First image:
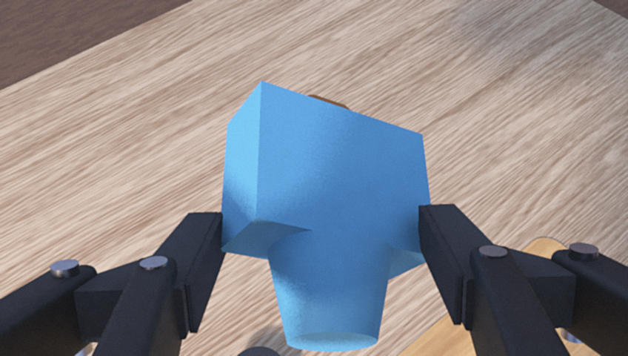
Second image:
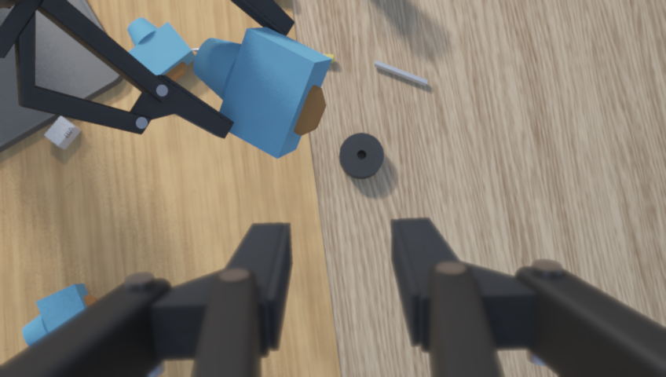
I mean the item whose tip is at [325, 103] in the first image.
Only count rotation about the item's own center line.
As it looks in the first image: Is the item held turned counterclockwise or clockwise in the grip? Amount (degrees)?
Clockwise, 31.2 degrees
